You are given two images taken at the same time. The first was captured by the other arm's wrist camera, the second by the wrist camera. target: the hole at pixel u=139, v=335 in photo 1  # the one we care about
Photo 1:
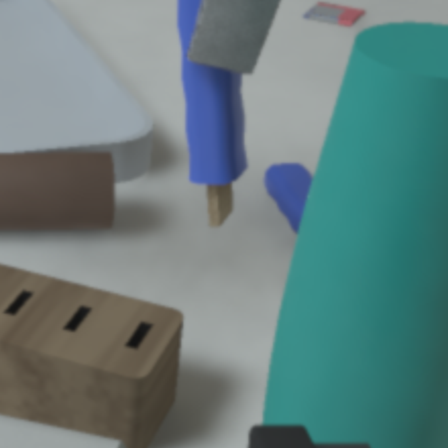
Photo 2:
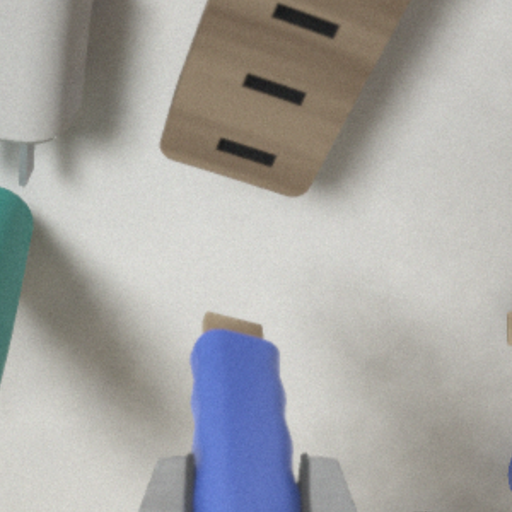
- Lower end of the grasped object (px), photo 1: (221, 218)
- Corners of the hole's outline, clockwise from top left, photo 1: (141, 321), (153, 324), (137, 349), (123, 346)
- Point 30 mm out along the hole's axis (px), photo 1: (149, 209)
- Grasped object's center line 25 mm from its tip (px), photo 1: (213, 95)
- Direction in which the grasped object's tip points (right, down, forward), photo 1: [0.13, 0.92, 0.36]
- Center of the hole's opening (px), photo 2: (246, 152)
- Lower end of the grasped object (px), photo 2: (232, 322)
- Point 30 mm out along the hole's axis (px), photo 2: (231, 260)
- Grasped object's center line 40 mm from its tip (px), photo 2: (247, 505)
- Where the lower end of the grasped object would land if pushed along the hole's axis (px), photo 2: (245, 214)
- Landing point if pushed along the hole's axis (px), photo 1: (207, 340)
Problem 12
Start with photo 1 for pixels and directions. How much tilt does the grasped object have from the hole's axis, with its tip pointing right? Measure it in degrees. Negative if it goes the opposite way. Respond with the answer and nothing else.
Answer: 9
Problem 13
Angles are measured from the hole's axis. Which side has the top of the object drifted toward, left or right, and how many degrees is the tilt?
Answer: Left, 9°
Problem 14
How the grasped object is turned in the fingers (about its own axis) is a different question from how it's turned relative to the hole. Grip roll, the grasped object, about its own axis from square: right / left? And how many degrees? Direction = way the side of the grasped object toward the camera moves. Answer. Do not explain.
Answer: Left, 20°
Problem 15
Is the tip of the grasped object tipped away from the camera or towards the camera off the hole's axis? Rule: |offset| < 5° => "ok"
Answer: Towards
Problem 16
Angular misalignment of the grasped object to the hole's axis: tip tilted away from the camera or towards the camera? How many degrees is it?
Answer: Towards, 7°
